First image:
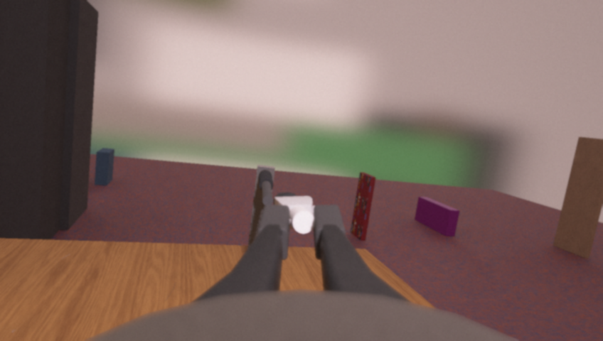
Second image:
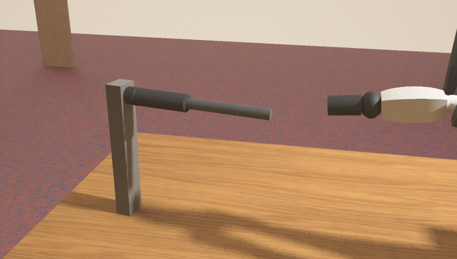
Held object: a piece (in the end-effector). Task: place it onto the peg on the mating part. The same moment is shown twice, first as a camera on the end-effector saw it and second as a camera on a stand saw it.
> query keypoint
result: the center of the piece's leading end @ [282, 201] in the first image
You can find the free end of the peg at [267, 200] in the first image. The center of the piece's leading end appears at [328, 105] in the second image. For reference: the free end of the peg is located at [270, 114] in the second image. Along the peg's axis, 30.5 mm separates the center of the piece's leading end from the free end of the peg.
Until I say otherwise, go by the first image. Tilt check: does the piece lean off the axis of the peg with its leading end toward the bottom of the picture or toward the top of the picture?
down
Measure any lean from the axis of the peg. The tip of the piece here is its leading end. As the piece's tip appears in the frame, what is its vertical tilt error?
Tip tilted down
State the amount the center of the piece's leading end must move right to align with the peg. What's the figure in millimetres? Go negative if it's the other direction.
-8.0
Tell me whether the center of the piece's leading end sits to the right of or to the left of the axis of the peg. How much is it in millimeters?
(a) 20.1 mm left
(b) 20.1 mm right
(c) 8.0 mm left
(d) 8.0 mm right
d
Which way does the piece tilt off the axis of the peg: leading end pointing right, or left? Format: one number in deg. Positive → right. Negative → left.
-3
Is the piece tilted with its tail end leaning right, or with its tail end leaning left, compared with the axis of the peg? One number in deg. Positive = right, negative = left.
3
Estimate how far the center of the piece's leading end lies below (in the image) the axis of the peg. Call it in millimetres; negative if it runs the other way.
-6.4
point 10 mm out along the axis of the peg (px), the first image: [268, 204]
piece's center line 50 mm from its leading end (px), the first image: [295, 214]
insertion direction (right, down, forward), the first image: [-0.11, -0.16, 0.98]
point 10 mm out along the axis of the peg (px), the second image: [288, 117]
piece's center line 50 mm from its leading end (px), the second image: [427, 104]
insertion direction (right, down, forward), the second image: [-0.95, -0.14, 0.29]
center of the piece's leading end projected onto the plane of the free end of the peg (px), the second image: [274, 98]
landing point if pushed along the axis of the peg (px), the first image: [280, 190]
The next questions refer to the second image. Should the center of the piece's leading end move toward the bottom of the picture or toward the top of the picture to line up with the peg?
down
